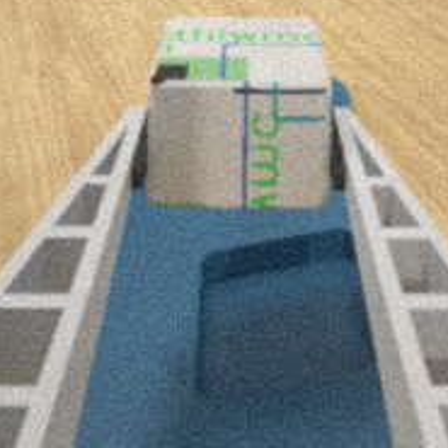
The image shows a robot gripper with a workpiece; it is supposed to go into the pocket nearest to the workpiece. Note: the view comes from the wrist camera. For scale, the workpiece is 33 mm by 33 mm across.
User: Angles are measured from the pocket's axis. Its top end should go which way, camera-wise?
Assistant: Toward the camera.
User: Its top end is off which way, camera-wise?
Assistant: Away from the camera.
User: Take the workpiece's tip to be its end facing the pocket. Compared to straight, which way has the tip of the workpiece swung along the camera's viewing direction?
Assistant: Toward the camera
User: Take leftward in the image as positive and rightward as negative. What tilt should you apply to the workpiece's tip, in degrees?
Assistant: -11°
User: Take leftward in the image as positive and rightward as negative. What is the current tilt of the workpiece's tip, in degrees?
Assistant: 11°
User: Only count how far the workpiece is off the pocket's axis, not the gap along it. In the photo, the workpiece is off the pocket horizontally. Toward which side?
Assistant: The left side
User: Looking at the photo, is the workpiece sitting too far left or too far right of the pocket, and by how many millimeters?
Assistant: Too far left, 3.4 mm
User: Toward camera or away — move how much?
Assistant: 1.8 mm toward the camera.
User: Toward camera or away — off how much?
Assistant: 1.8 mm away from the camera.
